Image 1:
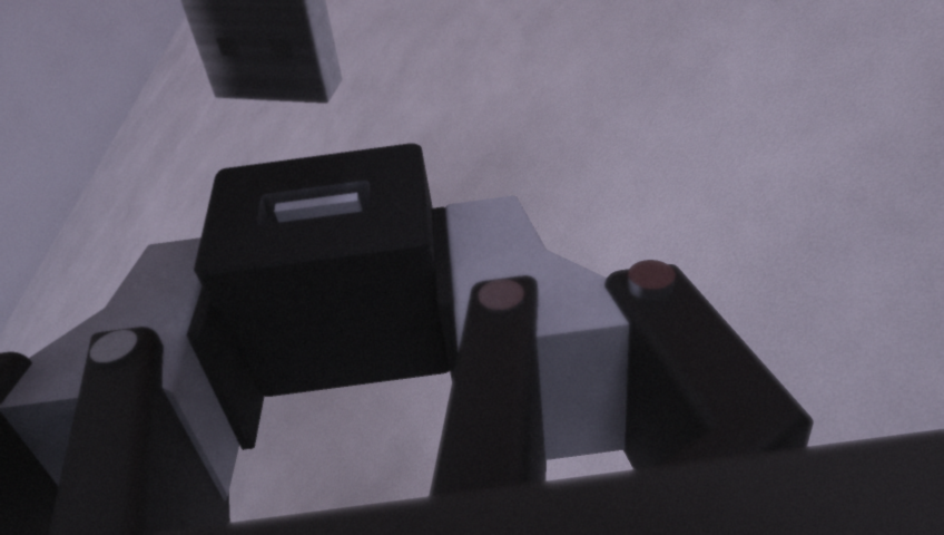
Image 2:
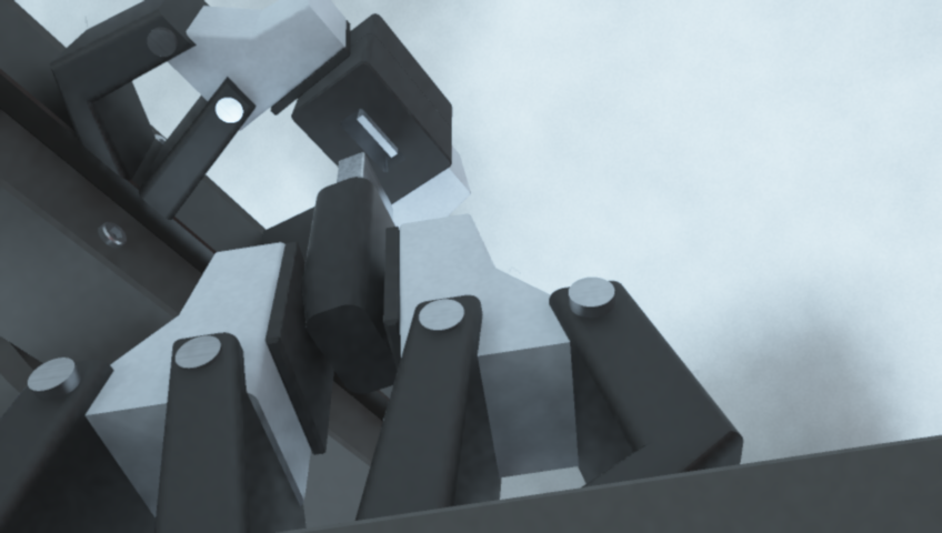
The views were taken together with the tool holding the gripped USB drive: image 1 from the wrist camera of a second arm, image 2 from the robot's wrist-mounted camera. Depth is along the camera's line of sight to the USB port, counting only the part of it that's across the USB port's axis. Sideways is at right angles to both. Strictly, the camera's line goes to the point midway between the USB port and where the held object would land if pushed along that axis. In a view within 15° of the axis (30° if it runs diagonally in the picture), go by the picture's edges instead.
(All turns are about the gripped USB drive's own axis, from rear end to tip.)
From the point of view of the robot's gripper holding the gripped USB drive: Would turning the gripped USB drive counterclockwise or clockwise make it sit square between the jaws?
clockwise
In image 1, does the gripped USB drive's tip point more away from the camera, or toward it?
away
